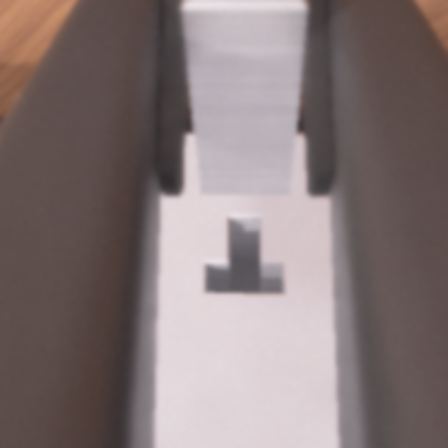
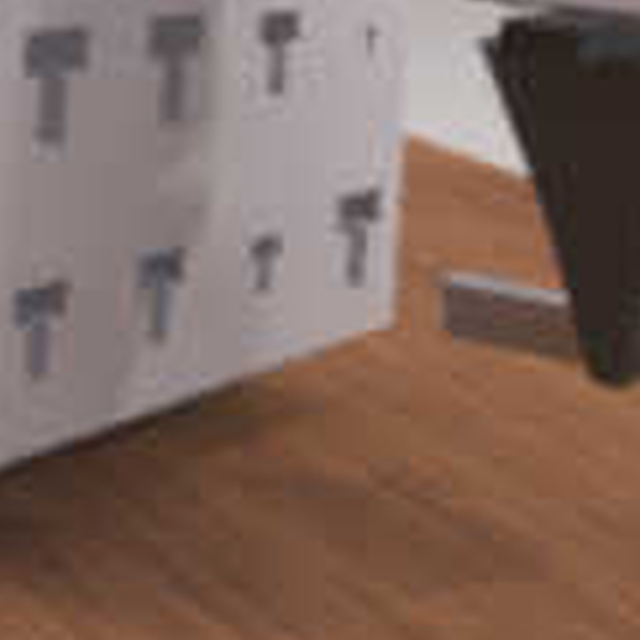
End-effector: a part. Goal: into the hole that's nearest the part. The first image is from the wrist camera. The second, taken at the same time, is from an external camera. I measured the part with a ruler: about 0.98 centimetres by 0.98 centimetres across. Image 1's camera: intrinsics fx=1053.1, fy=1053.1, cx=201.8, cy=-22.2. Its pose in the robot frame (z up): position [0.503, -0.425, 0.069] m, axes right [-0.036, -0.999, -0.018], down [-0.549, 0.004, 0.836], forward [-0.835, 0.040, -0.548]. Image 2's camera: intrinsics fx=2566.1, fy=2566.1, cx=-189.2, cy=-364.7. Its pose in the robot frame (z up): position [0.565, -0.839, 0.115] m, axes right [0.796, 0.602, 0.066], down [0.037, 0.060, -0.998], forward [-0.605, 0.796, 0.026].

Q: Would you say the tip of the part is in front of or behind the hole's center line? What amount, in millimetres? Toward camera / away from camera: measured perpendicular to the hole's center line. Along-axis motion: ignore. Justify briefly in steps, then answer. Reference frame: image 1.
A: Image 1: tip at (245, 155), hole at (244, 253)
Image 2: tip at (446, 304), hole at (265, 268)
Let g be the gap along the axis, d the offset away from image 1's camera, and s the offset to the right in image 1
s ≈ 0.1 mm
In image 1 it looks 10.6 mm out along the axis: 0.32 g + 0.95 d = 10.6
In image 2 it looks 30.3 mm out along the axis: 0.9 g + 0.1 d - 0.42 s = 30.3
Solving: g = 33.7 mm, d = -0.2 mm
Answer: 0.2 mm in front

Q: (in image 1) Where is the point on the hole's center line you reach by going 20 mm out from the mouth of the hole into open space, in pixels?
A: (244, 200)

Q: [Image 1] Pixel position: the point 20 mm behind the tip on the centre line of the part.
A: (244, 70)

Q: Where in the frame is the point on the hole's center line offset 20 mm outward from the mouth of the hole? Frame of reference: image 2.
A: (370, 290)

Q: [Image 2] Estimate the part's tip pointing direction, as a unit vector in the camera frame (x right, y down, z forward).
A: [-0.80, -0.04, 0.60]

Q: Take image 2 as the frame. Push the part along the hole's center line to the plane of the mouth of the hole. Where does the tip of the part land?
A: (265, 267)

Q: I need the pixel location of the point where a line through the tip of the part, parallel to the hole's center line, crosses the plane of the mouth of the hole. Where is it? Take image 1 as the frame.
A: (245, 254)
